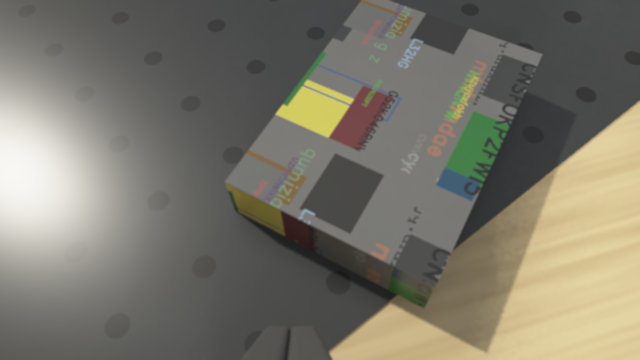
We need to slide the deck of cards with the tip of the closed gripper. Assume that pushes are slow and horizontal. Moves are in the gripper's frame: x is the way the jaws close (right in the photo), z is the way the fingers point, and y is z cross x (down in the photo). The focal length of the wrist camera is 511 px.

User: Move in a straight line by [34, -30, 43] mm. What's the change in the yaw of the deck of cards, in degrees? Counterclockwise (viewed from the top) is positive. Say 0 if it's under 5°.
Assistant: 13

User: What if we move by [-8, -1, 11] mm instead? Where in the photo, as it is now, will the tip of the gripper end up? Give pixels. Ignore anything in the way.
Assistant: [265, 312]
